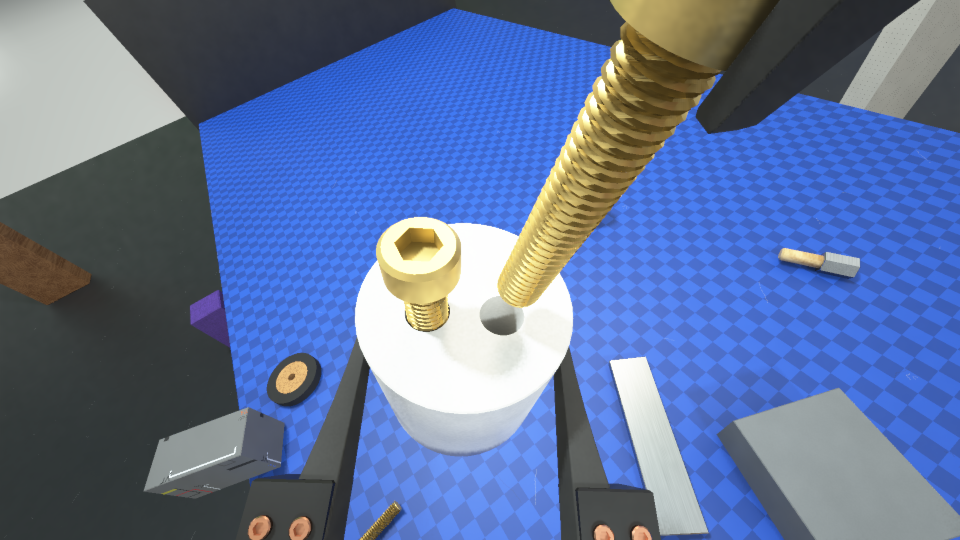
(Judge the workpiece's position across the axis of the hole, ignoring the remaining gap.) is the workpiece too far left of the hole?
no

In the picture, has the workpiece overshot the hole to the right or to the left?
It has overshot to the right.

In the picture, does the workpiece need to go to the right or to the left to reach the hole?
It needs to go to the left.

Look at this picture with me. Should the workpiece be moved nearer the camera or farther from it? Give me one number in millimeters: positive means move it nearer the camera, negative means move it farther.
+2 mm

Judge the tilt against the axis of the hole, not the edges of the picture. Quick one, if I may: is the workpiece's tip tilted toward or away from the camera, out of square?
Away

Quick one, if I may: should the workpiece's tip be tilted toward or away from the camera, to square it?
Toward

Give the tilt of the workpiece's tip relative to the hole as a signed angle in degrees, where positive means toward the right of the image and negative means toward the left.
-9°

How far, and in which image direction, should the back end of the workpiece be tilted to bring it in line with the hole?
9° to the left
